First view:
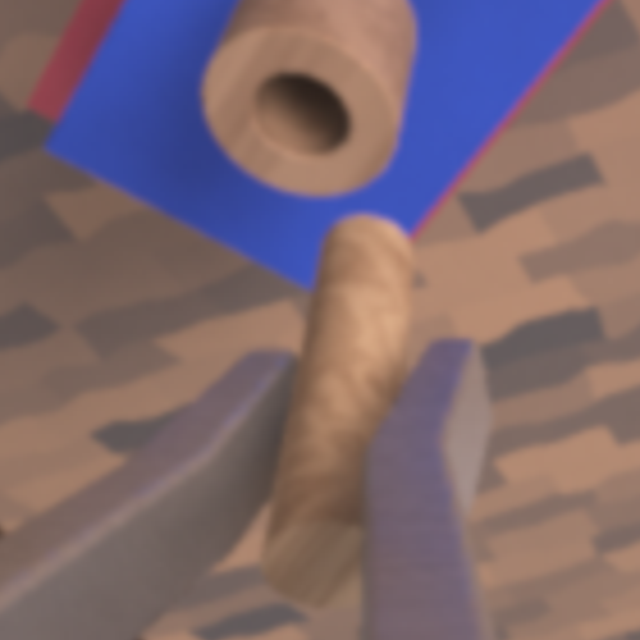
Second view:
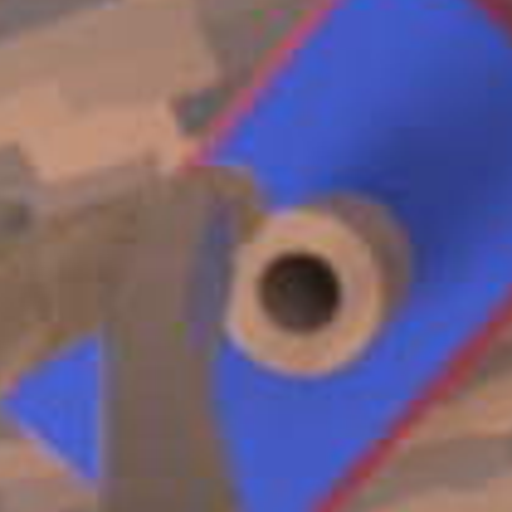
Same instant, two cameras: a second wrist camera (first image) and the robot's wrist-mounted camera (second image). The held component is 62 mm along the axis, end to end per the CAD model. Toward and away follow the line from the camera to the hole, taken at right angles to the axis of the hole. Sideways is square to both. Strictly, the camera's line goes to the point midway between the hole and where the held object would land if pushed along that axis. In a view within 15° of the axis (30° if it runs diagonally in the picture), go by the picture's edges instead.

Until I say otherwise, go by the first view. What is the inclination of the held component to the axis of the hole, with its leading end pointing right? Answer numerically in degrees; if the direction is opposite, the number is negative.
-2
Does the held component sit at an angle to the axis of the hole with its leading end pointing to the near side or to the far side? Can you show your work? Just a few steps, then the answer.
Leading end at [367, 255]
50 mm back along its center line: [337, 486]
If it were straight, that would be at [314, 514]
The difference has a component of 30.8 px to the near side
At about 6.09 px/mm, that's 30.8 / 6.09 = 5.1 mm
Its rear end leans asin(5.1 / 50) = 6° that way, so its leading end points to the far side
Final answer: Far side
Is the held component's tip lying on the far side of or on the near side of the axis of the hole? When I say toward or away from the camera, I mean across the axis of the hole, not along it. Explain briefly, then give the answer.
The first view: leading end at [367, 255], hole at [301, 117]
The second view: leading end at [222, 204], hole at [299, 292]
Let g be the gap along the axis, d the offset away from the first view's camera, and s the offset to the right in the first view
s ≈ 12.8 mm
In the first view it looks 14.6 mm out along the axis: 0.52 g + 0.85 d - 0.06 s = 14.6
In the second view it looks 1.6 mm out along the axis: 0.28 g - 0.83 d + 0.49 s = 1.6
Solving: g = 13.1 mm, d = 10.1 mm
Final answer: Far side
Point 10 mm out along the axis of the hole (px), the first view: [289, 154]
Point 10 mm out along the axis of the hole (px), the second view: [283, 303]
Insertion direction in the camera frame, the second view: [0.05, -0.19, 0.98]
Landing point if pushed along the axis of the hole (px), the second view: [248, 196]
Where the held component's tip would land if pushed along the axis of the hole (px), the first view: [378, 204]
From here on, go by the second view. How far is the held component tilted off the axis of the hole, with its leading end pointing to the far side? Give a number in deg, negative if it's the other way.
-6
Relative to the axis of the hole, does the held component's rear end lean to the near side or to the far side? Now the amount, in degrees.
Far side, 6°
